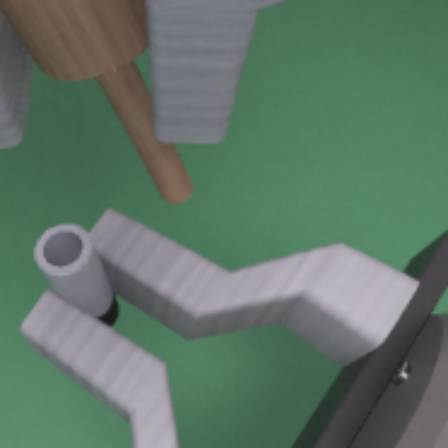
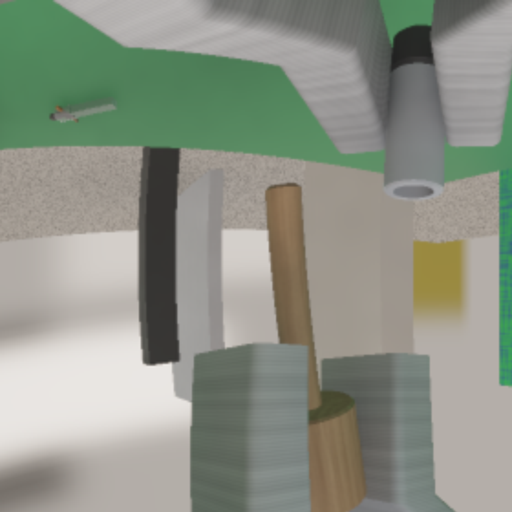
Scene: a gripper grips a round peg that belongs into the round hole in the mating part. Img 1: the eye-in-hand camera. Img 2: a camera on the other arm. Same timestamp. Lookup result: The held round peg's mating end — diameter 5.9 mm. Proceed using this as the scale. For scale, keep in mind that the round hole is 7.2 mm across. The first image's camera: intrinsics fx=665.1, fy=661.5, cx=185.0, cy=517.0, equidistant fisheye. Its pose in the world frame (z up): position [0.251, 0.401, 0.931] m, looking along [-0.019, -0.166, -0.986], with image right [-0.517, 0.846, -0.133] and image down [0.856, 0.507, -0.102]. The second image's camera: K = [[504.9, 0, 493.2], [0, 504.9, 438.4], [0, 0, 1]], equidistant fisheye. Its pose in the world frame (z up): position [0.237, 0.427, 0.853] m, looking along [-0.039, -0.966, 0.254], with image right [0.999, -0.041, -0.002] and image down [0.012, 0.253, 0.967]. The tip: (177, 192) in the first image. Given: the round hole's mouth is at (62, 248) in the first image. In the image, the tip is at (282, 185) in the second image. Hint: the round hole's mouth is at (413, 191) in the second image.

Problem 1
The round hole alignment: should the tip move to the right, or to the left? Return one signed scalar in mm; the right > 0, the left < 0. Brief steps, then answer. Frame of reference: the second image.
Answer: Tip at (282, 185), round hole at (413, 191)
Gap along the axis ≈ 0.7 mm
Pushed straight in, it lands at (283, 181)
Its miss has a component of 131.3 px to the left
Scale that way ≈ 6.0 px/mm
Offset = 131.3 / 6.0 = 21.9 mm
Answer: 21.9

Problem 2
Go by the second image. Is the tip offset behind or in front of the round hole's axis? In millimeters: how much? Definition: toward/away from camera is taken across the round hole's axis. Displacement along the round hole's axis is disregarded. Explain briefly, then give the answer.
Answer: The second image: tip at (282, 185), round hole at (413, 191)
The first image: tip at (177, 192), round hole at (62, 248)
Let g be the gap along the axis, d the offset away from the second image's camera, and s the offset to the right in the second image
s ≈ -21.9 mm
In the second image it looks -1.9 mm out along the axis: 0.94 g + 0.32 d + 0.04 s = -1.9
In the first image it looks 0.1 mm out along the axis: 0.49 g + 0.85 d - 0.19 s = 0.1
Solving: g = 0.7 mm, d = -5.2 mm
Answer: In front, 5.2 mm

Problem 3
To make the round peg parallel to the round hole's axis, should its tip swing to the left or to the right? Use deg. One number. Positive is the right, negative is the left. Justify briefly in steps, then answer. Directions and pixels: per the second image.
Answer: Tip at (282, 185)
50 mm back along its center line: (316, 470)
If it were straight, that would be at (285, 497)
The difference has a component of 26.1 px to the right
At about 5.68 px/mm, that's 26.1 / 5.68 = 4.6 mm
Its rear end leans asin(4.6 / 50) = 5° that way, so its tip points to the left
Answer: 5

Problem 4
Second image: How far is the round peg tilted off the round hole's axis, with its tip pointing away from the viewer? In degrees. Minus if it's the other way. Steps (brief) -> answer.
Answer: If it were straight, the round peg would be seen about 70° from end-on
It's seen about 83° from end-on
Its rear end leans 83 - 70 = 13° away from the viewer, so its tip points toward the viewer
Answer: -13
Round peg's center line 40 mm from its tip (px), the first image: (91, 26)
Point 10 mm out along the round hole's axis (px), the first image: (49, 222)
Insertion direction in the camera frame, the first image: [0.05, 0.05, 1.00]
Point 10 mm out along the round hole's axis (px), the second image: (412, 246)
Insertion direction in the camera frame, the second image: [0.00, -0.99, -0.15]
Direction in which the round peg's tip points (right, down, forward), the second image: [-0.02, -0.92, -0.40]
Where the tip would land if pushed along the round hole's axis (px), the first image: (178, 194)

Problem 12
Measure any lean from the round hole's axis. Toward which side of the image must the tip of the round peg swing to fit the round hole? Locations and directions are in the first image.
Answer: Left
